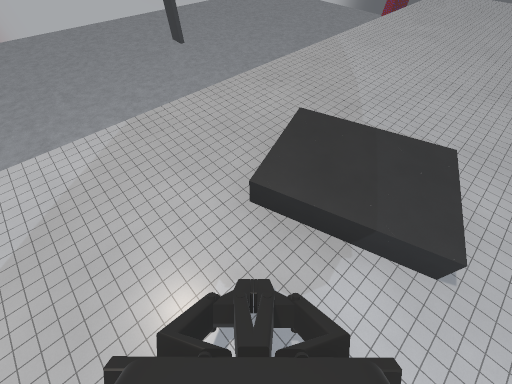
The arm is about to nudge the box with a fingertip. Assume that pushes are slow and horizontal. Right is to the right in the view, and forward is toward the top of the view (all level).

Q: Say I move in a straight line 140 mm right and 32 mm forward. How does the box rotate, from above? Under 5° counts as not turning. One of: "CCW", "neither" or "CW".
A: CCW

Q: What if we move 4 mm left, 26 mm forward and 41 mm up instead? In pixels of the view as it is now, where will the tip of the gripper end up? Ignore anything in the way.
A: [246, 218]
